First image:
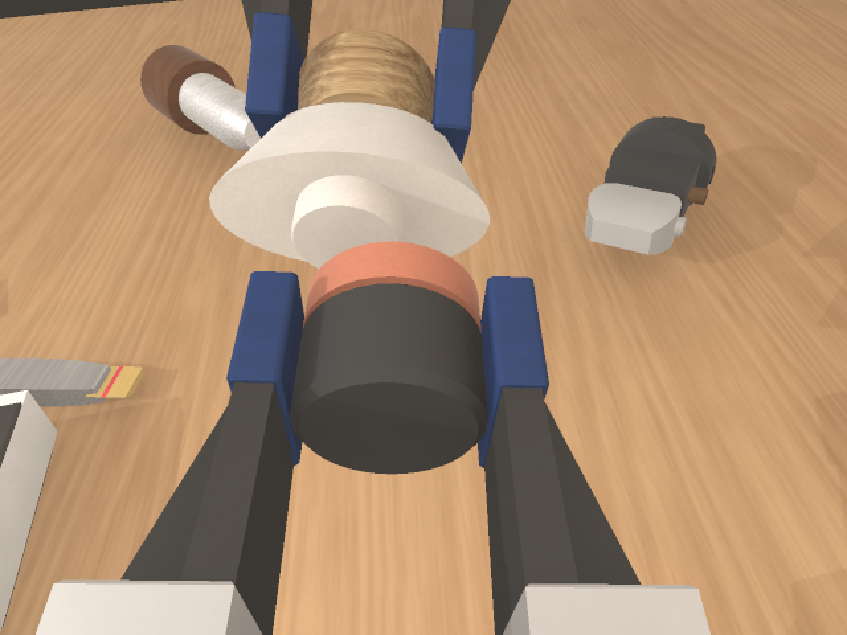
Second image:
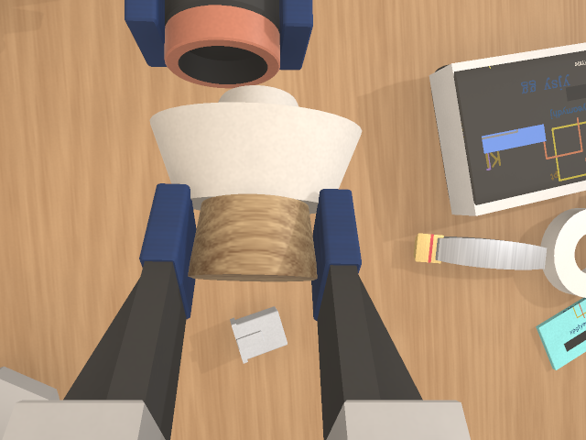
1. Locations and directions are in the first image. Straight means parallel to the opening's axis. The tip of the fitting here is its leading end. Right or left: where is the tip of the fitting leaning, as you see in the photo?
left

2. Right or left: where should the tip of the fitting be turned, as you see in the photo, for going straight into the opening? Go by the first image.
right

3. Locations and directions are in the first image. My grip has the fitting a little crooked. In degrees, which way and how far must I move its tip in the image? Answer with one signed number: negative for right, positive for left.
-2°

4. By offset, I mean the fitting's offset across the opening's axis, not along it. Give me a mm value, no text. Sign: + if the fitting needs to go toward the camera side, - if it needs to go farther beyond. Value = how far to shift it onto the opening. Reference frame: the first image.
-2.5

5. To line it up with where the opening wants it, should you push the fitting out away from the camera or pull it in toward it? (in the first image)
Push out

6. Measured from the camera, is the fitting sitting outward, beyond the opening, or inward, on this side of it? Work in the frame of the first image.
Inward

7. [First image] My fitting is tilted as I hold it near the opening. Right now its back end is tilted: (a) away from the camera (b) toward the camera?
b

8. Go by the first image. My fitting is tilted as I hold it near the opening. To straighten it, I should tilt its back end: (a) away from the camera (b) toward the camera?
a

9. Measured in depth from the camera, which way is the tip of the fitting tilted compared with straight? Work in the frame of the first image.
Away from the camera

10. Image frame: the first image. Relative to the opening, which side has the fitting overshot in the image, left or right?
Left

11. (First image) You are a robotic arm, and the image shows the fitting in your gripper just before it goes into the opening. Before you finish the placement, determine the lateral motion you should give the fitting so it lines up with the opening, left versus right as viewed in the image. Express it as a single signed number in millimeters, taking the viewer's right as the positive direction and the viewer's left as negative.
+8.4 mm
